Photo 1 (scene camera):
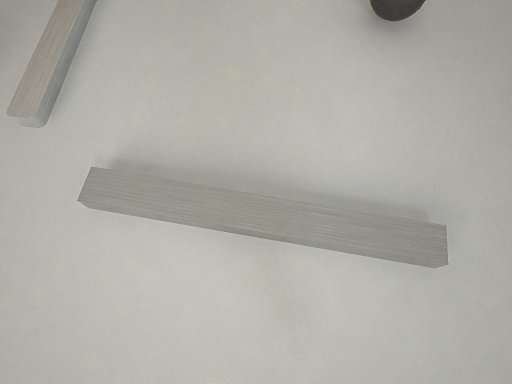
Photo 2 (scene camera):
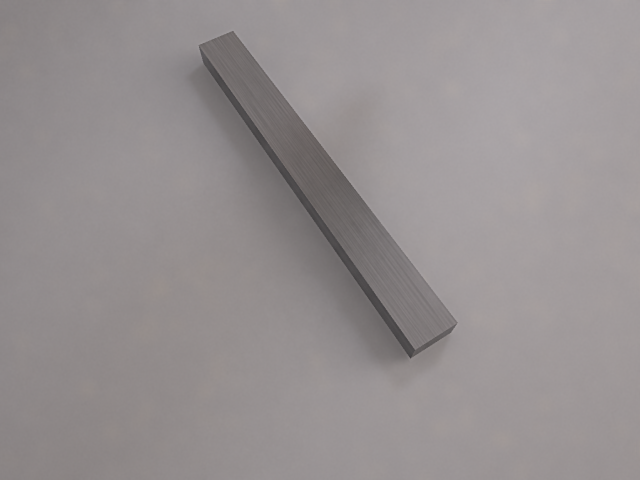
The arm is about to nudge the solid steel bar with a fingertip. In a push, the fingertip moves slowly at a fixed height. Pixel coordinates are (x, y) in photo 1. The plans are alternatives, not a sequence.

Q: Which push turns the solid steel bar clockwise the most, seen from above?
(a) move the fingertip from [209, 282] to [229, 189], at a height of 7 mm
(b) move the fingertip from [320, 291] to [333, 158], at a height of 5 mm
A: (a)
